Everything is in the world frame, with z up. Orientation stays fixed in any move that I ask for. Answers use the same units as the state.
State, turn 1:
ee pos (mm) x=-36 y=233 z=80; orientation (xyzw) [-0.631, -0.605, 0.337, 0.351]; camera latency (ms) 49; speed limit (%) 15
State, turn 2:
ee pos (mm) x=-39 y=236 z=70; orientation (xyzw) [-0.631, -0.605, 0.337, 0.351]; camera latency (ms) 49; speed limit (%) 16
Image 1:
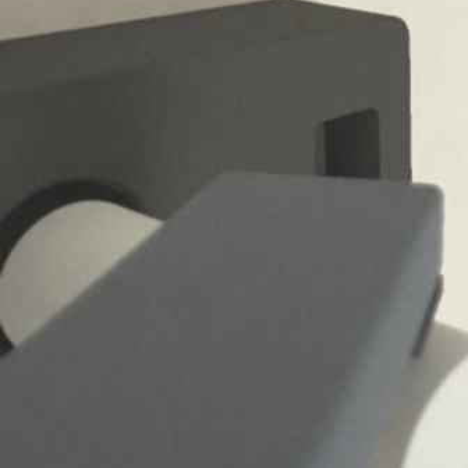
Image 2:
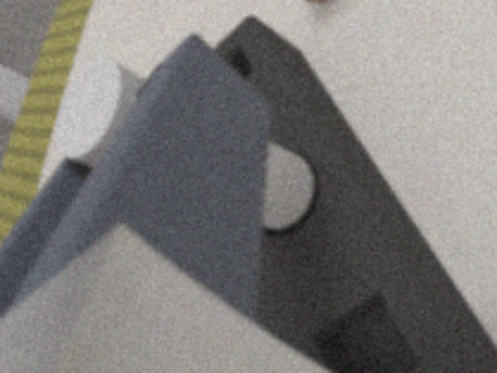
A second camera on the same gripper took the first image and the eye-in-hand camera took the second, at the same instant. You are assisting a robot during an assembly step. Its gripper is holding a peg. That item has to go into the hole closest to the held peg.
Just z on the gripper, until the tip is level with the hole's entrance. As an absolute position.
x=-39 y=236 z=69
